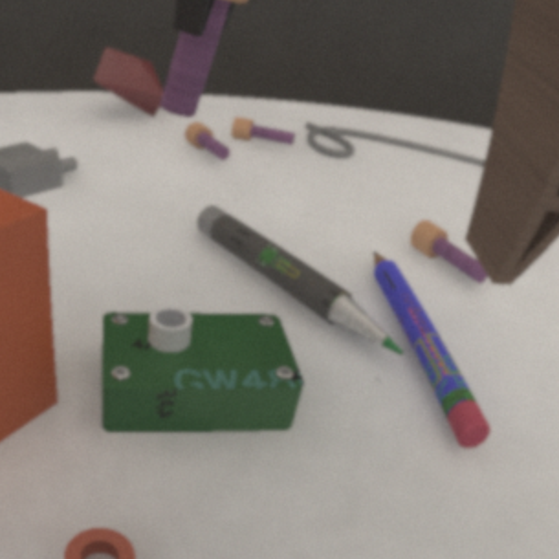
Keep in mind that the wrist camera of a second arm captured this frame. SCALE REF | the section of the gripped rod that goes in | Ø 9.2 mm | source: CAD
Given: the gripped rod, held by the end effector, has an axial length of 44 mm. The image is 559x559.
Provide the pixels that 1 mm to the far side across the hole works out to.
1.9
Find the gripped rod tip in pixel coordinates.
[177, 109]
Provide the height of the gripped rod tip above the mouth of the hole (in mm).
62.9 mm
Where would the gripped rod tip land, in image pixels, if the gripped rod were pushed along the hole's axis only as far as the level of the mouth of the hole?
[163, 316]
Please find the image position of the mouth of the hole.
[170, 317]
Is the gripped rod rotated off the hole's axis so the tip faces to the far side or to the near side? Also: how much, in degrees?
Far side, 4°
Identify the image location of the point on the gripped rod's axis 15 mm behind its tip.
[194, 54]
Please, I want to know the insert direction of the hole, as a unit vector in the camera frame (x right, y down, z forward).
[-0.05, 0.81, 0.59]
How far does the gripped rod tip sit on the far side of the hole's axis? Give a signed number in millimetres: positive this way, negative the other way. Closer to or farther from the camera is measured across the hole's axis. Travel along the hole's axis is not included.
0.7
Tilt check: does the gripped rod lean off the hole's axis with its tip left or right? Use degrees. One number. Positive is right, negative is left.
-12
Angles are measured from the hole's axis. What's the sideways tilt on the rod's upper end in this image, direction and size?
Right, 12°
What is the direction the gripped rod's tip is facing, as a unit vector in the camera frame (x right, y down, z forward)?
[-0.24, 0.73, 0.64]
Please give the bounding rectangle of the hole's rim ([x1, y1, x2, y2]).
[155, 309, 186, 327]
